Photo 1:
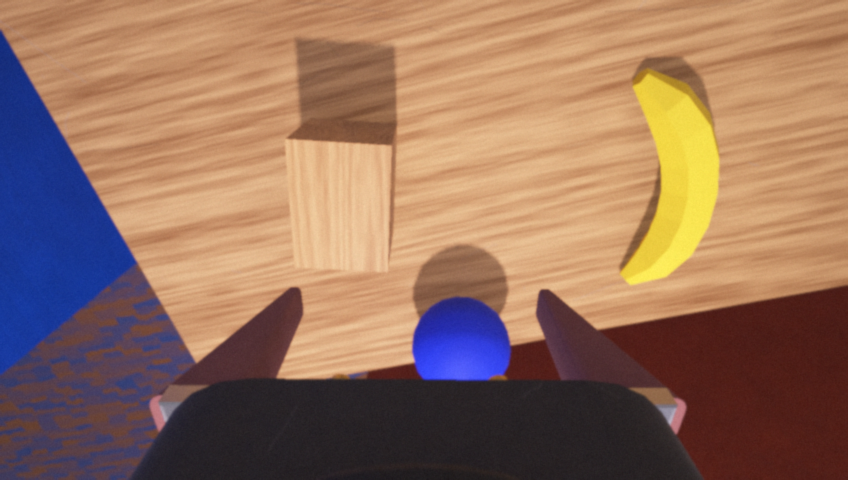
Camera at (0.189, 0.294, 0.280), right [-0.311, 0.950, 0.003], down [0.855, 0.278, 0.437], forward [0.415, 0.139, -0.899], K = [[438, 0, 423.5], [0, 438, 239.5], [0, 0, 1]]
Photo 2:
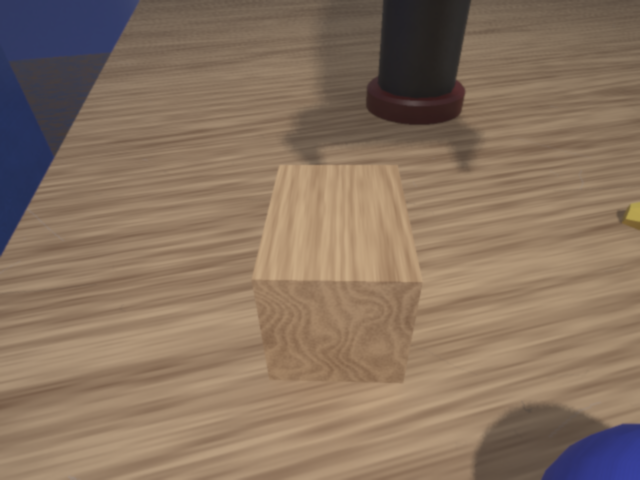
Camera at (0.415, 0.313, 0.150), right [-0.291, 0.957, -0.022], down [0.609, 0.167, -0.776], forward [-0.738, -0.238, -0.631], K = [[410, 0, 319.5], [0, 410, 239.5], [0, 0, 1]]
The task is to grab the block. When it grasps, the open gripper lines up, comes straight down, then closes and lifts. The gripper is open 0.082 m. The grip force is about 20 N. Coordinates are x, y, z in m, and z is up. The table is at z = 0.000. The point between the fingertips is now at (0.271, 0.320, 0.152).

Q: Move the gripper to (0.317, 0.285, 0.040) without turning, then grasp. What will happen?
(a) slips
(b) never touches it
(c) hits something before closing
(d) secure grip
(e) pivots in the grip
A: d

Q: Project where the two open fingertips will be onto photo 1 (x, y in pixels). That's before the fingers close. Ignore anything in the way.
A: (276, 242) and (410, 243)
